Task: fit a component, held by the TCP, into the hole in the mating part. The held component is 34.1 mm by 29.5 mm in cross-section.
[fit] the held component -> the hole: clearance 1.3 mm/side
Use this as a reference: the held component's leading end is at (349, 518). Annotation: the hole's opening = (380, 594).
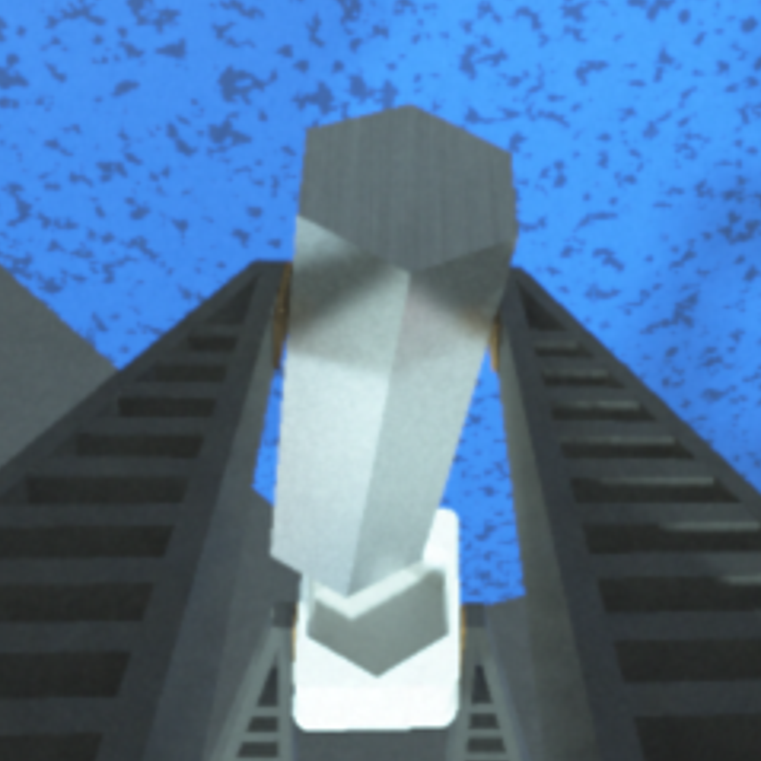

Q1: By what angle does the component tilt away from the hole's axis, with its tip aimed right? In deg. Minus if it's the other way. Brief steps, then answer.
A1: Tip at (349, 518)
50 mm back along its center line: (376, 371)
If it were straight, that would be at (345, 397)
The difference has a component of 30.9 px right
At about 6.11 px/mm, that's 30.9 / 6.11 = 5.1 mm
Its rear end leans asin(5.1 / 50) = 6° that way, so its tip points left
So: -6
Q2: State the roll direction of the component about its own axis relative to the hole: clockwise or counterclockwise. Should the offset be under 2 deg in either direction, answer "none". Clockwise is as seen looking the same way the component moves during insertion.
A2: none
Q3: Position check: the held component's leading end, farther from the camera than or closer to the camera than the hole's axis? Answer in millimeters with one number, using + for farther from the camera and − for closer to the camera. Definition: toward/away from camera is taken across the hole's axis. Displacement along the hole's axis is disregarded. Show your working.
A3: Tip at (349, 518), hole at (380, 594)
Gap along the axis ≈ 36.5 mm
Pushed straight in, it lands at (352, 581)
Its miss has a component of 14.7 px farther from the camera
Scale that way ≈ 4.32 px/mm
Offset = 14.7 / 4.32 = 3.4 mm
So: +3.4
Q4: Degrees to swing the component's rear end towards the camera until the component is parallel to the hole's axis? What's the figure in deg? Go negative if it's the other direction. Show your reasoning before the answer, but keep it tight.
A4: Tip at (349, 518)
50 mm back along its center line: (376, 371)
If it were straight, that would be at (345, 397)
The difference has a component of 27.4 px farther from the camera
At about 5.29 px/mm, that's 27.4 / 5.29 = 5.2 mm
Its rear end leans asin(5.2 / 50) = 6° that way, so its tip points closer to the camera
So: +6
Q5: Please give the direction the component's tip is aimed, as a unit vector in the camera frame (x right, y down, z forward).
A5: [-0.21, 0.67, 0.71]
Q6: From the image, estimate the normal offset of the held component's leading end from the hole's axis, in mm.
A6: 7.2
